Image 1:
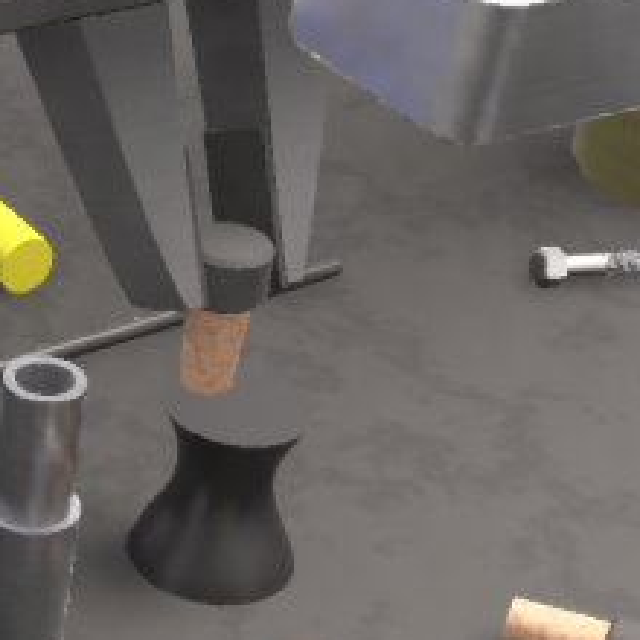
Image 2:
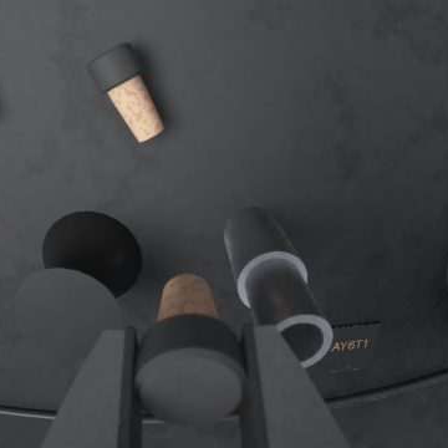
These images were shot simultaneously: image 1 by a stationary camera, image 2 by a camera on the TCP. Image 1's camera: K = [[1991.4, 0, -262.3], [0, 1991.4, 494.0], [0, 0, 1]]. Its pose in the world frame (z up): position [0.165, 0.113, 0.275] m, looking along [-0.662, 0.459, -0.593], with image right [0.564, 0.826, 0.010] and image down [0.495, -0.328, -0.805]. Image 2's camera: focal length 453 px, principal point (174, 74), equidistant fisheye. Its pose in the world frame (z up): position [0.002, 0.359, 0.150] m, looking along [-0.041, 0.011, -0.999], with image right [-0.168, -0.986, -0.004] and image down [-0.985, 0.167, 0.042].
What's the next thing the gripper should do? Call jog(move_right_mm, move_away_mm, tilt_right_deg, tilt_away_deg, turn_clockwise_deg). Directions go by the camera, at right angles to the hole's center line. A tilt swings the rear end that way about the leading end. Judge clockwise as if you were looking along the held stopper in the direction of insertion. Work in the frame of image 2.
jog(19.7, 22.2, 0, 0, 0)
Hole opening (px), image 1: (45, 378)
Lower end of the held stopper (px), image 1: (205, 380)
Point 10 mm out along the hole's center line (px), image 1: (50, 333)
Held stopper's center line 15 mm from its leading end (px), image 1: (217, 311)
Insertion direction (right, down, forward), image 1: [-0.01, 0.80, 0.59]
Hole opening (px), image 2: (298, 343)
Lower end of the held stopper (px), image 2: (186, 294)
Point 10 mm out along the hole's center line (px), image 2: (309, 370)
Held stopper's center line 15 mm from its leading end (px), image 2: (188, 337)
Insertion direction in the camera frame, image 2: [0.00, -0.04, 1.00]
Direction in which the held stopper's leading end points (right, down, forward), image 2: [0.00, -0.04, 1.00]
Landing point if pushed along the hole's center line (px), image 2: (186, 287)
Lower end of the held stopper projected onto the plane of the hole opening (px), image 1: (203, 392)
